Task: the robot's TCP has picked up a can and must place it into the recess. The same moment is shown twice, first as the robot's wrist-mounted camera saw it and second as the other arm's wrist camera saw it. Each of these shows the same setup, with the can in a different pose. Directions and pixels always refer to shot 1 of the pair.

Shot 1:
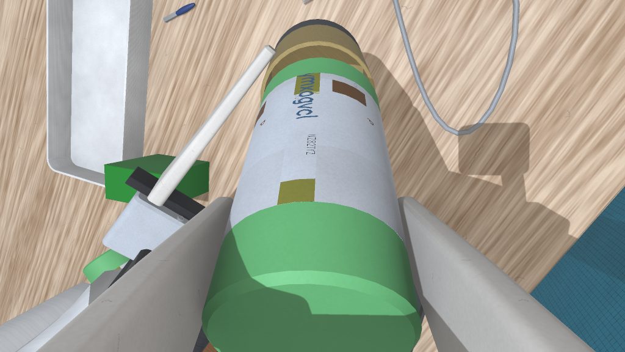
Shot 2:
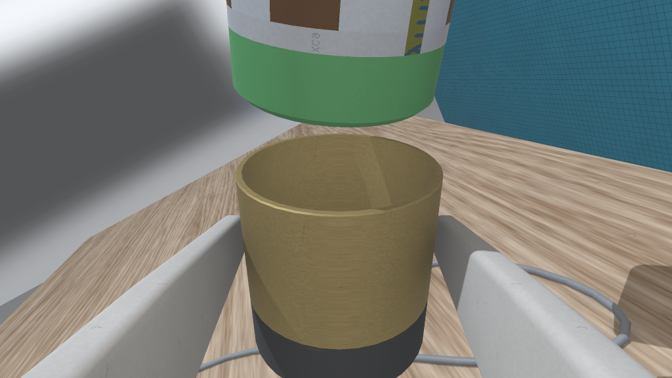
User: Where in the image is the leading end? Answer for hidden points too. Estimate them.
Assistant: [320, 112]

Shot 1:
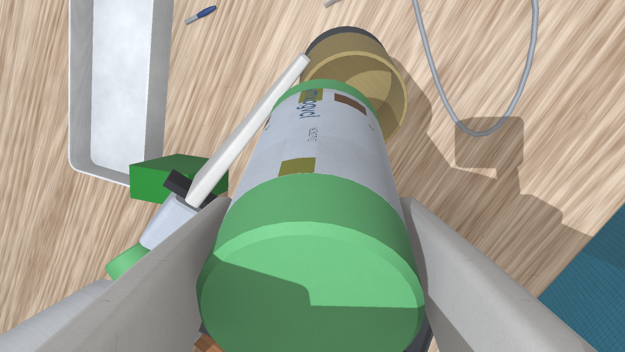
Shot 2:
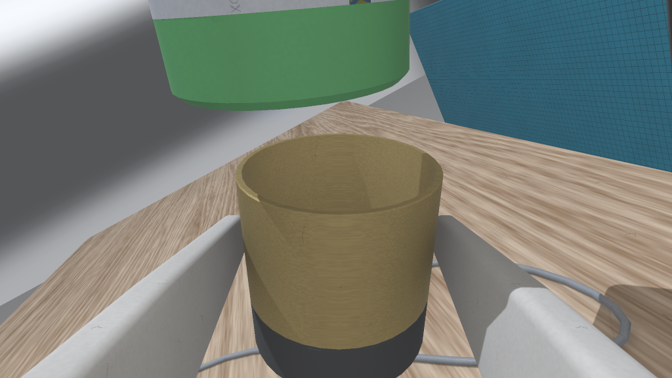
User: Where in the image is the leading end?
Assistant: [323, 133]
